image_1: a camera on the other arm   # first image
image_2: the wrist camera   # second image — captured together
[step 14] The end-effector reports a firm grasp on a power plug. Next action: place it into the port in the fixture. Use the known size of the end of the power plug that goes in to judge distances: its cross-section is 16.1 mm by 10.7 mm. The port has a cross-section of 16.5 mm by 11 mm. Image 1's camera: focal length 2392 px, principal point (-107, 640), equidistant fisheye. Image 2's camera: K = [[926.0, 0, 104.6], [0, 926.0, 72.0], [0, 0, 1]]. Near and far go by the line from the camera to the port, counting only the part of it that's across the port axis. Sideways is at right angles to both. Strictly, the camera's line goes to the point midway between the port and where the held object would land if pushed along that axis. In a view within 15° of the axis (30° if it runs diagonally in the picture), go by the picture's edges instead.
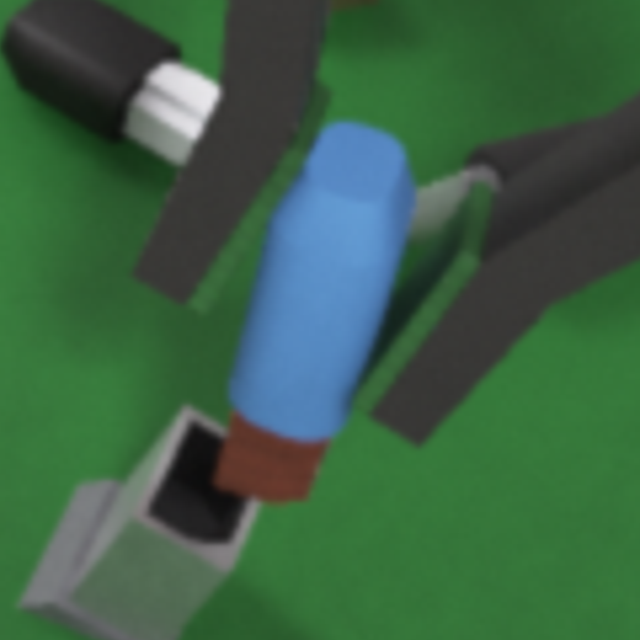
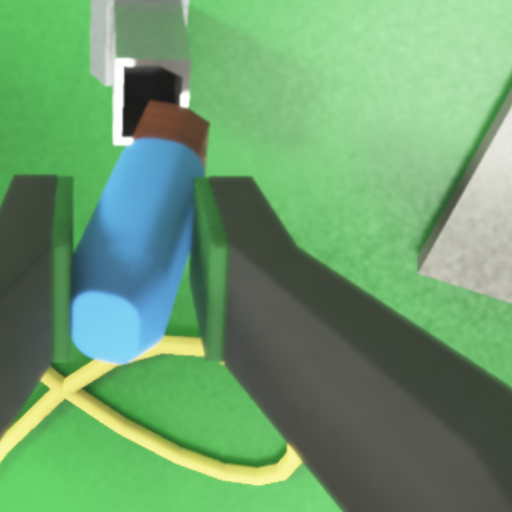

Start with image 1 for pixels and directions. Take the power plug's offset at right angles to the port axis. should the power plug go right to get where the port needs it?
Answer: no
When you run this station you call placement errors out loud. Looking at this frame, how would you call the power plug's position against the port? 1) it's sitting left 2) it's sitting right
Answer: 2
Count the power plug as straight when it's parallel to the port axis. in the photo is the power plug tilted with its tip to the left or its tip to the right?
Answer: right
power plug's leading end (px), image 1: (277, 454)
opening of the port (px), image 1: (207, 487)
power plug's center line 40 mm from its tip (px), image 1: (344, 206)
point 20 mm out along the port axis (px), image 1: (275, 404)
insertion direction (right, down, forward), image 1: [-0.29, 0.43, 0.86]
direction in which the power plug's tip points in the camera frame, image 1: [-0.06, 0.60, 0.80]
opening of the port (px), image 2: (151, 103)
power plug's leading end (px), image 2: (177, 144)
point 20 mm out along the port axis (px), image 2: (157, 170)
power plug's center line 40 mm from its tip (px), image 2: (118, 296)
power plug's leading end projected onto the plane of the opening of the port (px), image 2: (172, 103)
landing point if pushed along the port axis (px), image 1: (234, 505)
